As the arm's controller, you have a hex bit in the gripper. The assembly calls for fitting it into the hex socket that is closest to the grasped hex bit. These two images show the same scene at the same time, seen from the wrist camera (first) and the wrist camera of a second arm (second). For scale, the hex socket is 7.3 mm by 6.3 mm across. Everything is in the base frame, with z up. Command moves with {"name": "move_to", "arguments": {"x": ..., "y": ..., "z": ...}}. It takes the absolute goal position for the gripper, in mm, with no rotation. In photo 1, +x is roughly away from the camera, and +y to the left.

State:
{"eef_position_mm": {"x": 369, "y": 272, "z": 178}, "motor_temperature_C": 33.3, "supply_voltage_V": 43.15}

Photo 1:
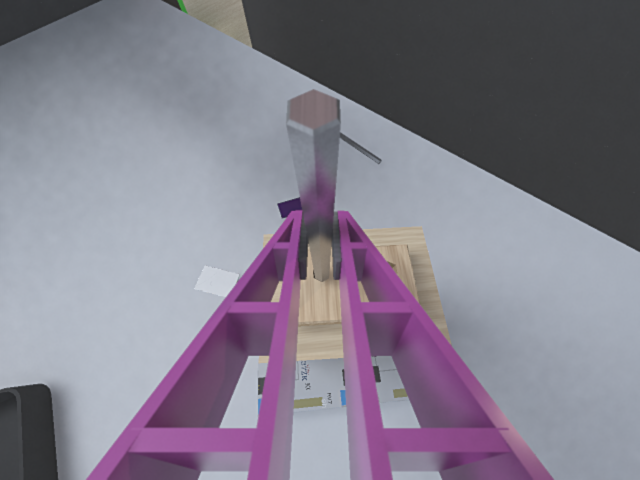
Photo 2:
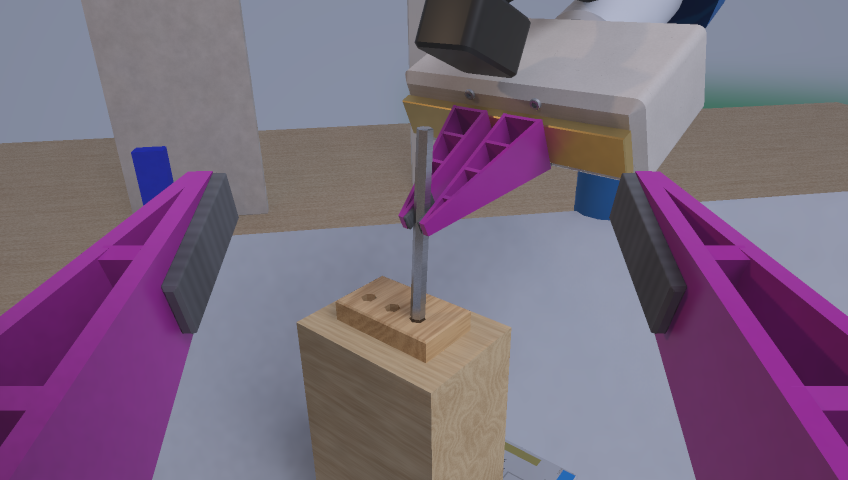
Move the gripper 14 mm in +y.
{"name": "move_to", "arguments": {"x": 369, "y": 286, "z": 178}}
